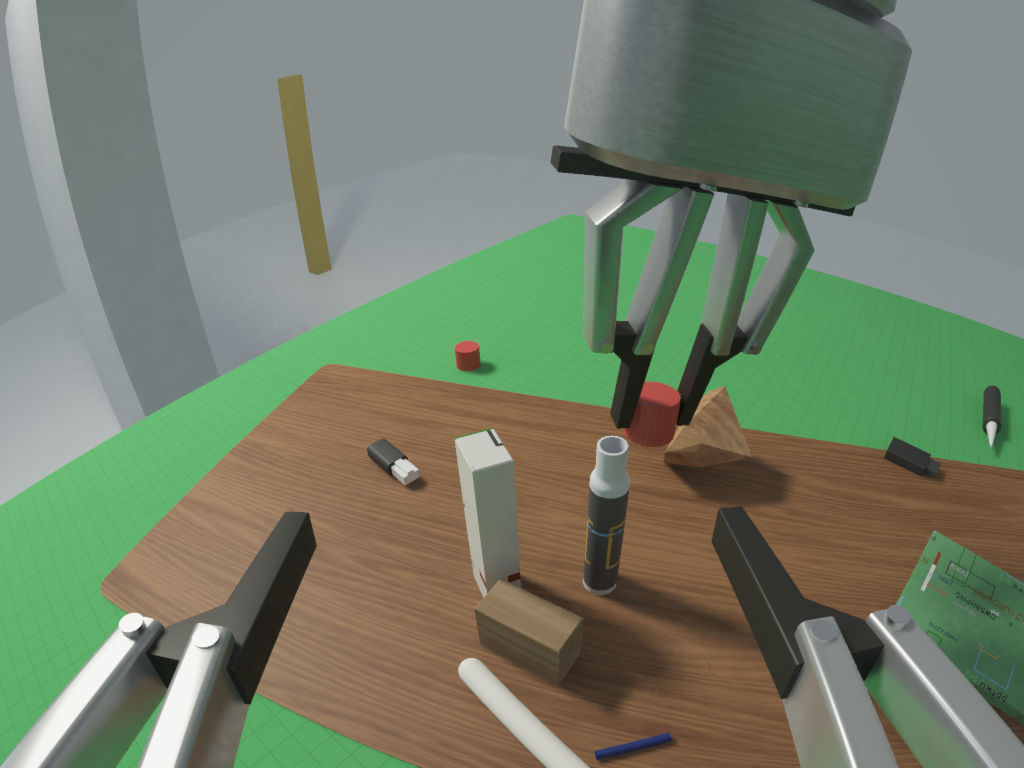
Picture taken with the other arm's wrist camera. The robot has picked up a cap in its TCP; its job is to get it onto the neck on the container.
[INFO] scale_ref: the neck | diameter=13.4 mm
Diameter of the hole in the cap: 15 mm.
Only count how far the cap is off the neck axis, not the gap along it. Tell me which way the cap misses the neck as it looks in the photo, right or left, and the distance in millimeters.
Right, 14 millimeters

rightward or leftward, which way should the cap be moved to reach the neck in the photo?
leftward

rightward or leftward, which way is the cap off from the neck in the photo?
rightward

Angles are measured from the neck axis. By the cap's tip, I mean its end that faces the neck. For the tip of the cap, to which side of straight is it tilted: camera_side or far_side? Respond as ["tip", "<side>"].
["tip", "camera_side"]

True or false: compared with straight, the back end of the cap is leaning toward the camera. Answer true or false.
false

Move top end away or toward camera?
toward

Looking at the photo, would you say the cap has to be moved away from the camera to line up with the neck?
Yes

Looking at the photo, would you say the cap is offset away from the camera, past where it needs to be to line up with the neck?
No

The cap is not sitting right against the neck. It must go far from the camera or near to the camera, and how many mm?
Far from the camera, by 3 mm.
